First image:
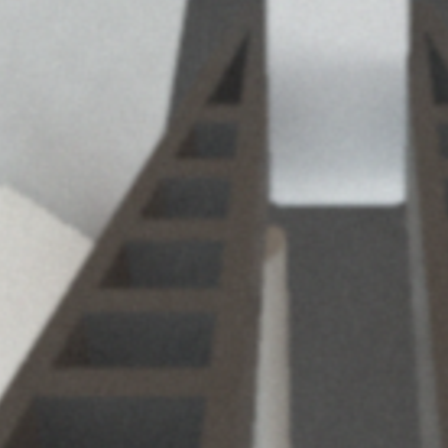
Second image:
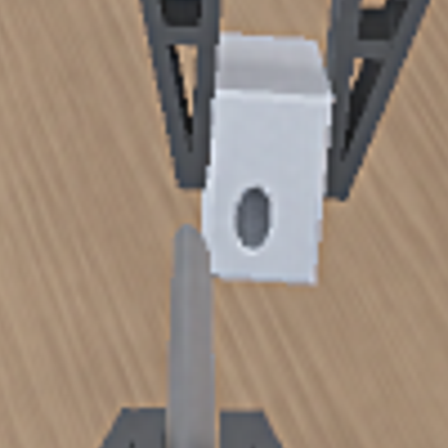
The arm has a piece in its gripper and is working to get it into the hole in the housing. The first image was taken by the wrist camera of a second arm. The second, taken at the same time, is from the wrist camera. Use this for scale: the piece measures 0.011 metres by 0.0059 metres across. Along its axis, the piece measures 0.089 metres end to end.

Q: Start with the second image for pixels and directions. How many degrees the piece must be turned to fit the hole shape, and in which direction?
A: 16° clockwise
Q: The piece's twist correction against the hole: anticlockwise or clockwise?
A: The twist correction is clockwise.
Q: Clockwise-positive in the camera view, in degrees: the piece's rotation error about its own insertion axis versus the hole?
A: -16°
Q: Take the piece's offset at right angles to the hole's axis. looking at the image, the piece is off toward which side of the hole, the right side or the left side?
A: the left side
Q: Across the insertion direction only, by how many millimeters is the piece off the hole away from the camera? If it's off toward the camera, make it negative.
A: -1.7 mm
